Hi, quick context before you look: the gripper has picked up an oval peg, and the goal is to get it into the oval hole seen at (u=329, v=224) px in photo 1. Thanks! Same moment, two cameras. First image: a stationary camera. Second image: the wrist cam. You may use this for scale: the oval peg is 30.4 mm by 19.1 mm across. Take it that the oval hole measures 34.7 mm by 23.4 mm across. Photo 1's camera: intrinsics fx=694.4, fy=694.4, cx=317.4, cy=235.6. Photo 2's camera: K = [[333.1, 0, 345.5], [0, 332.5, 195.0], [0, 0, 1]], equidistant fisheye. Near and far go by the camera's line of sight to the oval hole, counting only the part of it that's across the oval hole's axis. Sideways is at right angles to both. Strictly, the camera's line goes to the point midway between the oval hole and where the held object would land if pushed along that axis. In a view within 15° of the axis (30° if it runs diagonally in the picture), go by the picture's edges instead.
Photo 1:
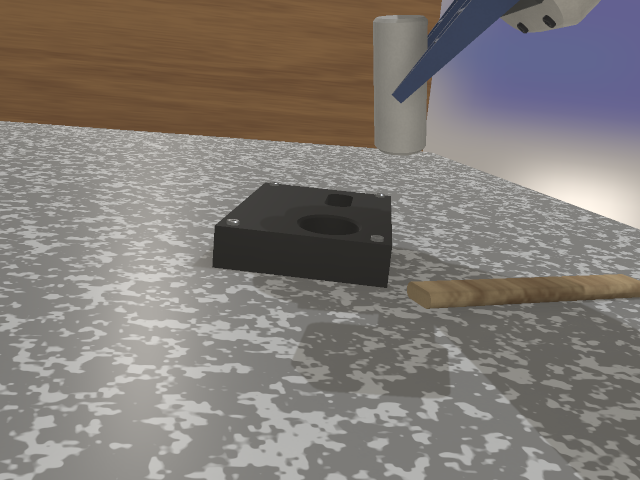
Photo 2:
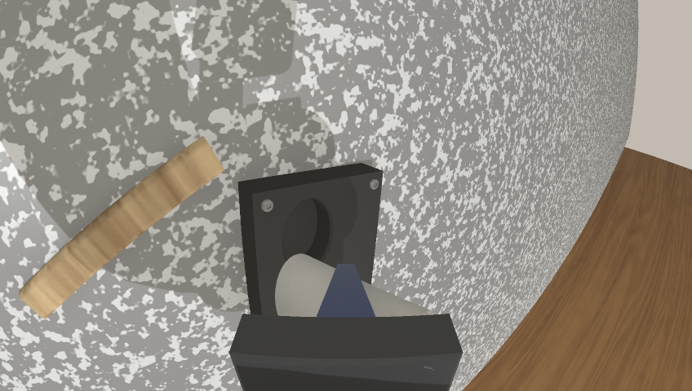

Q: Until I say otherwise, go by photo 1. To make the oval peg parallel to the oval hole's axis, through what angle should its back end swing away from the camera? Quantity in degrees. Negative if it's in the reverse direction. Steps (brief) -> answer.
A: If it were straight, the oval peg would be seen about 85° from end-on
It's seen about 77° from end-on
Its back end leans 85 - 77 = 8° towards the camera, so its tip points away from the camera
So: 8
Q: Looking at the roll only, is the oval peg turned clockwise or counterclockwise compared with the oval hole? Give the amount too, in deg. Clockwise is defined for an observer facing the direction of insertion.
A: 4 degrees counterclockwise
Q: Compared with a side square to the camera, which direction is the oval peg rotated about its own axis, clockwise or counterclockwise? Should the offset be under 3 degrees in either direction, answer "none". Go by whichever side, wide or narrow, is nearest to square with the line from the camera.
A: counterclockwise
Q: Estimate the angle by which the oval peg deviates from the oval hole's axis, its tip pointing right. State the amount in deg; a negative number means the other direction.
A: 7
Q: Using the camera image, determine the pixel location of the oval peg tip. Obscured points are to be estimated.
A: [400, 146]
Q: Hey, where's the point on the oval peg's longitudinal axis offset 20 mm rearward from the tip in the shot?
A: [400, 93]
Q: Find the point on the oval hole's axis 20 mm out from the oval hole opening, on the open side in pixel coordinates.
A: [334, 173]
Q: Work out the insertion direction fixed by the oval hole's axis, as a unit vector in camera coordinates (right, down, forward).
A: [-0.09, 0.97, 0.23]
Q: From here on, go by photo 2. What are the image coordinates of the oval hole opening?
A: [308, 237]
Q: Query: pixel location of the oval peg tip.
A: [299, 295]
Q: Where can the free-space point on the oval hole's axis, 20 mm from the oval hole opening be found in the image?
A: [336, 258]
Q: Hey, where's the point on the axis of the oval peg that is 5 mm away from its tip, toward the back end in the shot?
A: [308, 301]
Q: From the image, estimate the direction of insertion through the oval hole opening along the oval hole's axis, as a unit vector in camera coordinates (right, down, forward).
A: [-0.60, -0.31, 0.74]
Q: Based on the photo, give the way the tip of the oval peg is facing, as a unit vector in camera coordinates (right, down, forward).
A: [-0.70, -0.17, 0.70]
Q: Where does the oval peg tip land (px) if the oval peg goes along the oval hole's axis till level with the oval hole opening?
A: [257, 251]
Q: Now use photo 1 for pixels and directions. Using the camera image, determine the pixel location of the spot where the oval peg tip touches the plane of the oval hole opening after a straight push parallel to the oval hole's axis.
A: [390, 230]
